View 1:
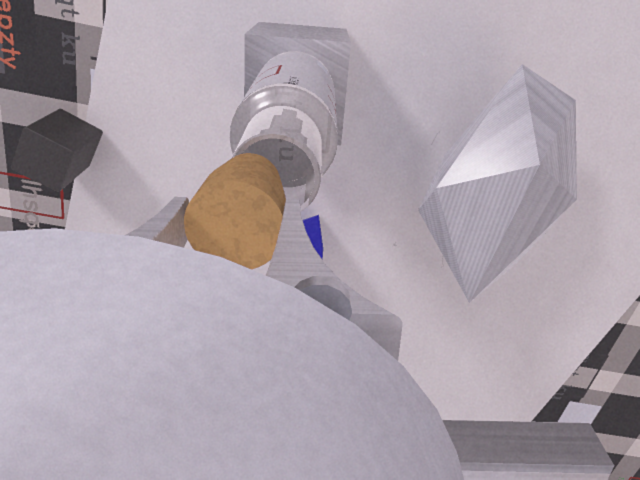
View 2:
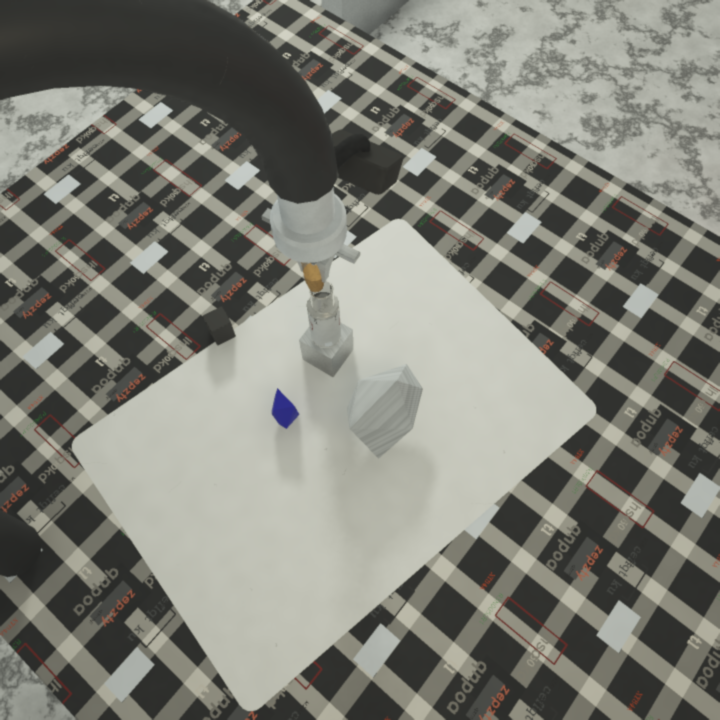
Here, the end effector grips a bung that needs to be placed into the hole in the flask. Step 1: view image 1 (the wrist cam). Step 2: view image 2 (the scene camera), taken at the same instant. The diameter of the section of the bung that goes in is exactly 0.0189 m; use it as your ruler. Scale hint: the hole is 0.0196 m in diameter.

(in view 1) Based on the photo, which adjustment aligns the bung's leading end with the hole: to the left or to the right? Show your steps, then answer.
Leading end at (250, 181), hole at (274, 177)
Gap along the axis ≈ 2.1 mm
Pushed straight in, it lands at (251, 178)
Its miss has a component of 21.8 px to the left
Scale that way ≈ 4.15 px/mm
Offset = 21.8 / 4.15 = 5.3 mm
Final answer: right

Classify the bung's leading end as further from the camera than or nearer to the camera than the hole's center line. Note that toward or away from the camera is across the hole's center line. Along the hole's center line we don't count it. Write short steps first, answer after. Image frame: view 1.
View 1: leading end at (250, 181), hole at (274, 177)
View 2: leading end at (315, 285), hole at (321, 289)
Let g be the gap along the axis, d the offset away from view 1's camera, and s the offset to the right in view 1
s ≈ -5.2 mm
In view 1 it looks 2.4 mm out along the axis: 0.38 g + 0.92 d + 0.05 s = 2.4
In view 2 it looks 3.6 mm out along the axis: 0.52 g - 0.51 d - 0.69 s = 3.6
Solving: g = 2.0 mm, d = 2.1 mm
Final answer: further

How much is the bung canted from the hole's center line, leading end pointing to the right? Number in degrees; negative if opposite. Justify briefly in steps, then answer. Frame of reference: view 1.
Leading end at (250, 181)
20 mm back along its center line: (237, 218)
If it were straight, that would be at (237, 218)
The difference has a component of 0.0 px to the left
At about 4.94 px/mm, that's 0.0 / 4.94 = 0.0 mm
Its back end leans asin(0.0 / 20) = 0° that way
Final answer: 0
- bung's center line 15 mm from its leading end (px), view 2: (314, 277)
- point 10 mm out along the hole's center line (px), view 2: (320, 283)
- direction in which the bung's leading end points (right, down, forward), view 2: [0.01, 0.43, 0.90]
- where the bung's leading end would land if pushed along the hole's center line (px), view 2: (315, 286)
